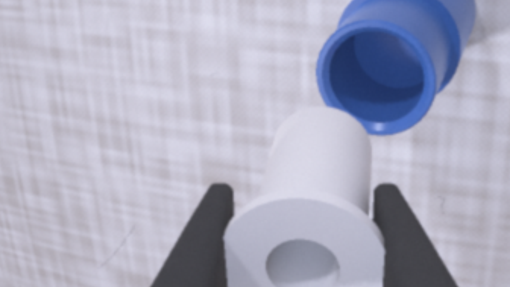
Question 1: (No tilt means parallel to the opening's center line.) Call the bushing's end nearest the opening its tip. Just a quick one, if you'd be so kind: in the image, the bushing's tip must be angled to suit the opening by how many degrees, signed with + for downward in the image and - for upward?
+3°
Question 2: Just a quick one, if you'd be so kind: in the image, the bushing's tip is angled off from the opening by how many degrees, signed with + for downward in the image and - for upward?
-3°
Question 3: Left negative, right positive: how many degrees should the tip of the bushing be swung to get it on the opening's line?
12°
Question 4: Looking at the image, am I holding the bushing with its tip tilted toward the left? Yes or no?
Yes
